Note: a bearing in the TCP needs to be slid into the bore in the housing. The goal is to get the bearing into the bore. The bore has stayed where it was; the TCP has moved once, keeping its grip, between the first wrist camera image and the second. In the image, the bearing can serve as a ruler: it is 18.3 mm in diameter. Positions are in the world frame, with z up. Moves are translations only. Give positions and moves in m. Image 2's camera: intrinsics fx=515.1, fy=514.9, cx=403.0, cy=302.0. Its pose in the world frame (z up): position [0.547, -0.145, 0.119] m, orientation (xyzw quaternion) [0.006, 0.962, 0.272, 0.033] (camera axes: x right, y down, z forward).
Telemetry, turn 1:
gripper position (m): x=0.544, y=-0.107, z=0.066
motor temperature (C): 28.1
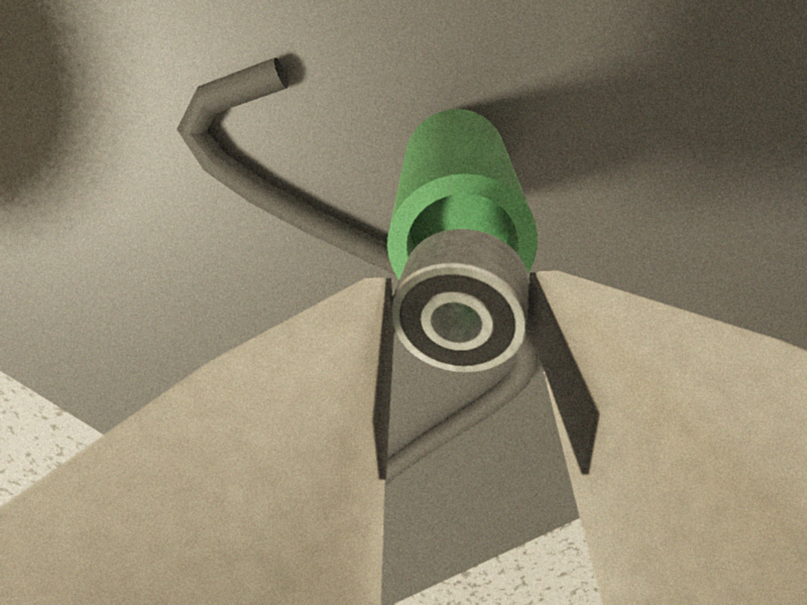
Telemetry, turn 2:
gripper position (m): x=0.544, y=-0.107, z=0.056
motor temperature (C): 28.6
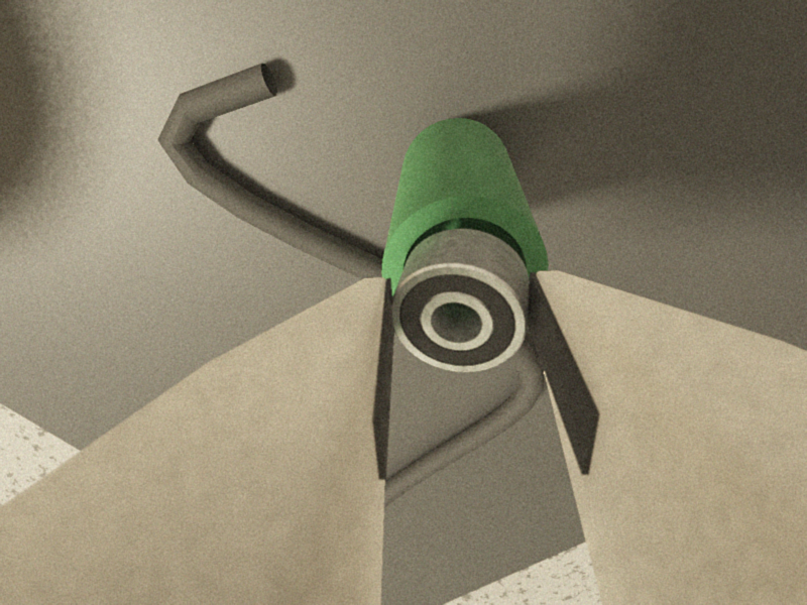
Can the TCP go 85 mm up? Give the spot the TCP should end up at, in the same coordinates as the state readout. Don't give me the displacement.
x=0.544, y=-0.107, z=0.141
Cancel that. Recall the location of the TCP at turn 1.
x=0.544, y=-0.107, z=0.066
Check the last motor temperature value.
28.6 C
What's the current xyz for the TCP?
x=0.544, y=-0.107, z=0.056
